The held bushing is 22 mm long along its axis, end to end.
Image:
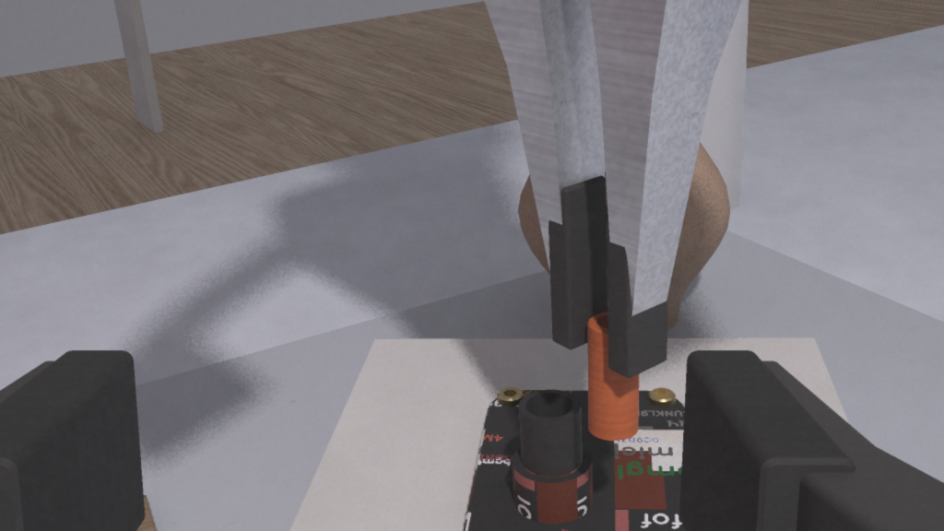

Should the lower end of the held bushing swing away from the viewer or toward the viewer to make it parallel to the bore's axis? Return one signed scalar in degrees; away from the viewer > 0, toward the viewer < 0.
1

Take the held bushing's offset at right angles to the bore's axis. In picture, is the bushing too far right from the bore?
Yes

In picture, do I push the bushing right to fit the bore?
No

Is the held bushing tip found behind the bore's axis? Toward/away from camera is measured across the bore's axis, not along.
No

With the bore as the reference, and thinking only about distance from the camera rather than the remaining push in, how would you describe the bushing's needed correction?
Further from the camera
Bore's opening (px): (549, 405)
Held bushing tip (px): (613, 427)
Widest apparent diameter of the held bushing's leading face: 50 px
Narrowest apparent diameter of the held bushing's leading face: 25 px
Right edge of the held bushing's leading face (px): (638, 427)
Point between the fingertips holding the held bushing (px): (608, 351)
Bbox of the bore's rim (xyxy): [525, 393, 573, 417]
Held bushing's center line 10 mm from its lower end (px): (613, 380)
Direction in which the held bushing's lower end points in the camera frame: [0.04, 0.93, 0.37]
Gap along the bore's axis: 4.1 mm
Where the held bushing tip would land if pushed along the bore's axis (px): (613, 446)
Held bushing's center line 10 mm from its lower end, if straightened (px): (612, 381)
